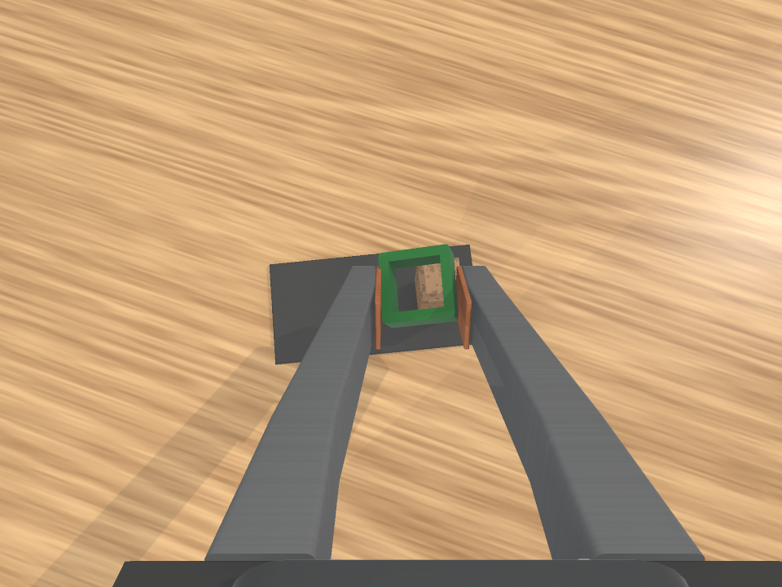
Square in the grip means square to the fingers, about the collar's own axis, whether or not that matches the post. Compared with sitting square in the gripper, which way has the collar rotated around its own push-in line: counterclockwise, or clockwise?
It has rotated counterclockwise, by 4 degrees.
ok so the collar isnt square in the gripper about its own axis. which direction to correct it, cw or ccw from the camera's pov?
cw
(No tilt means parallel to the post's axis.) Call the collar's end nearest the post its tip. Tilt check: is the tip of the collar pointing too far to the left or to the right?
right
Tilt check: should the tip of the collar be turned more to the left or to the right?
left
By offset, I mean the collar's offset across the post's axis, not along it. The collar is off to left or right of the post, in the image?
Left
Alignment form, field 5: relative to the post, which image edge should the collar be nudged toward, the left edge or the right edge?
Right edge
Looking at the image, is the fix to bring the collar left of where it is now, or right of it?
The fix is to bring it right.
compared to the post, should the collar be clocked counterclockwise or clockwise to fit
counterclockwise
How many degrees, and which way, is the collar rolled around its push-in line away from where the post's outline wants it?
2° clockwise.
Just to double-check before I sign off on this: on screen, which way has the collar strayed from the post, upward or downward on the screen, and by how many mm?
Downward, 6.6 mm
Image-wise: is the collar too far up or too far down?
Too far down
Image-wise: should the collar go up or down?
Up
